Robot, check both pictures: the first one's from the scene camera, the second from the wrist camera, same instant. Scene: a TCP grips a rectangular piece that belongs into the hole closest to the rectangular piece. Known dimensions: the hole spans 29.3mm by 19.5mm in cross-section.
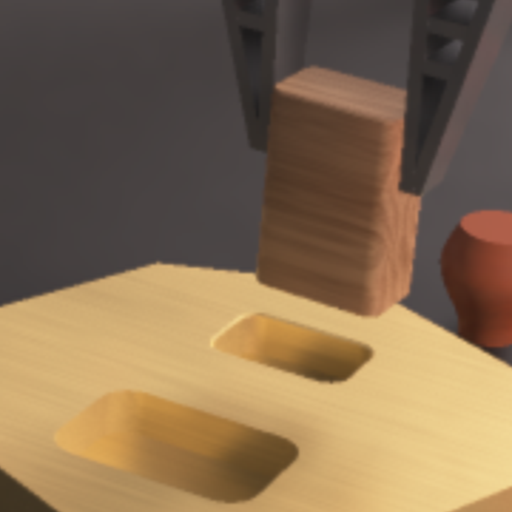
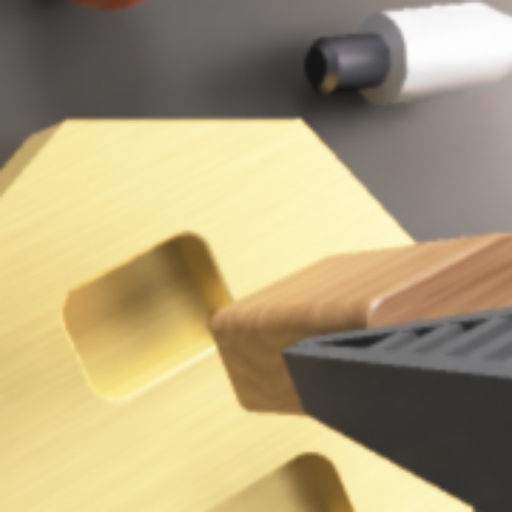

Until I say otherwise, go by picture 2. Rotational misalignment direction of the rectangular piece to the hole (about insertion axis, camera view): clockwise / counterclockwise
clockwise
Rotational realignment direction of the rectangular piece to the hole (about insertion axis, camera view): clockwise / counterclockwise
counterclockwise
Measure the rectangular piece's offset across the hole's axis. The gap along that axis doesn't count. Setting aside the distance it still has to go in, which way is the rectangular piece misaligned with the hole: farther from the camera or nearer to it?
Farther
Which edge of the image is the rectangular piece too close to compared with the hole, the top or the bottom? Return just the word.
bottom
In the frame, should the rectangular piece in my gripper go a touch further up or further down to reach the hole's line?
up
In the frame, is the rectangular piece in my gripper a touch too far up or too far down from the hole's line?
down
